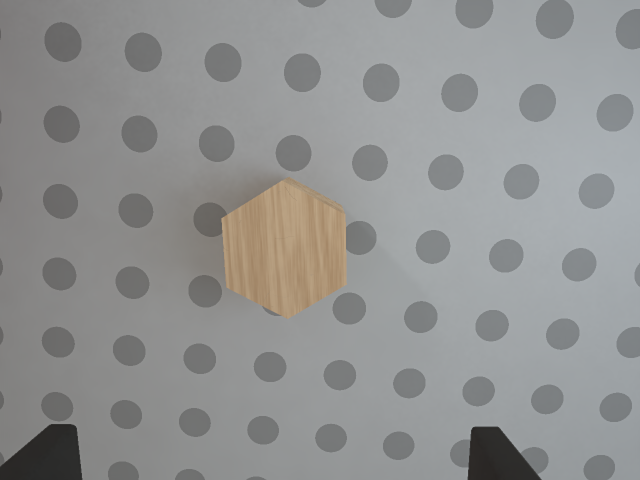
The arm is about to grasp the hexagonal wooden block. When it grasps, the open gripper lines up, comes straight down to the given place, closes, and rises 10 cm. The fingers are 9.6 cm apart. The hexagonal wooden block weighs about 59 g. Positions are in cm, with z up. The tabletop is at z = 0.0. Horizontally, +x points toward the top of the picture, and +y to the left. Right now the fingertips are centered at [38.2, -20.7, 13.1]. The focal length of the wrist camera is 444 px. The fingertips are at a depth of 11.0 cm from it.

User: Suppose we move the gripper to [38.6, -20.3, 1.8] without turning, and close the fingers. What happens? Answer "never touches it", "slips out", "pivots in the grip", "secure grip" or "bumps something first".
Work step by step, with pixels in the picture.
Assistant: Open fingertips: [192, 301] and [386, 302]
Their height above the table: 1.8 cm
Way in: clear.
The fingers overlap it by 2.2 cm from their tips.
They meet a corner or a slope.
That's too steep for friction to hold.
Answer: slips out
